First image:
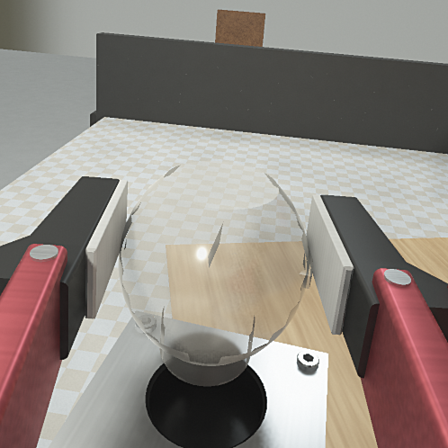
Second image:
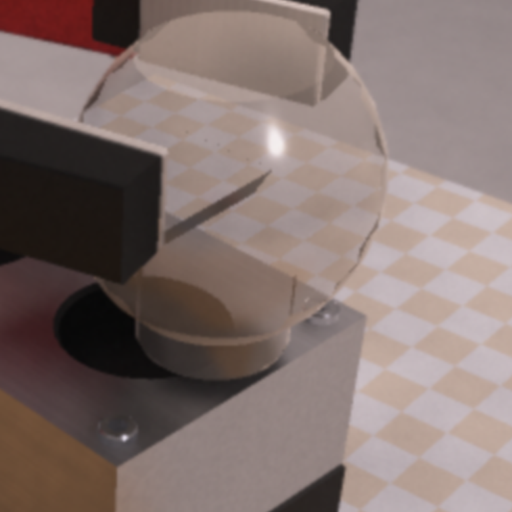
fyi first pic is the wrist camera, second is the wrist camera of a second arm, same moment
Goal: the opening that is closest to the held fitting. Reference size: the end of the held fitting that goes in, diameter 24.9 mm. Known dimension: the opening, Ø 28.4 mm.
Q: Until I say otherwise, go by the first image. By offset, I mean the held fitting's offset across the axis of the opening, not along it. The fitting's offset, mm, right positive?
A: -1.3 mm
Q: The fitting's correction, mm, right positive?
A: 1.3 mm
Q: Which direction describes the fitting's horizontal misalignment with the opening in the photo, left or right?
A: Left
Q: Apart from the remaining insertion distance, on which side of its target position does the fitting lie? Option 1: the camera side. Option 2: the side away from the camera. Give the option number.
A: 2
